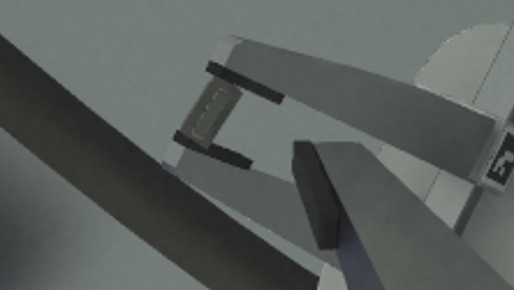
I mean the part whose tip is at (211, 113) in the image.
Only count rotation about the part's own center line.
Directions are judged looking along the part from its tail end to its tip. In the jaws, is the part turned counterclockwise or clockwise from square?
counterclockwise
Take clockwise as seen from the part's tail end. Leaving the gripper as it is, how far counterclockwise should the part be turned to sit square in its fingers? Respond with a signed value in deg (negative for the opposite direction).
-7
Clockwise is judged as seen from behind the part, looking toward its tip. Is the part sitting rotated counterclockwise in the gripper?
yes
